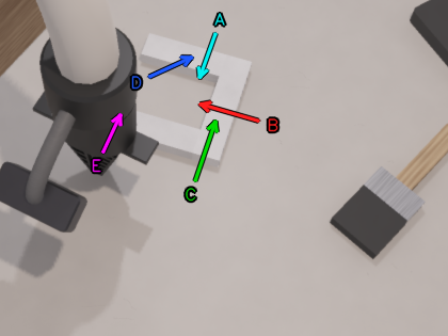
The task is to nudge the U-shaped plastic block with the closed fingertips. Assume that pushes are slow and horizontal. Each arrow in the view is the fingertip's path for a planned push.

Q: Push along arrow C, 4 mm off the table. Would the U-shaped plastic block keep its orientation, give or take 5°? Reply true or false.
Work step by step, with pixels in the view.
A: The push goes from (195, 180) to (215, 121).
In the view, it goes mostly up.
The center of mass is at (191, 101).
The push's line passes right of the center of mass.
Pushing up, right of the center of mass, turns it counterclockwise.
Answer: false
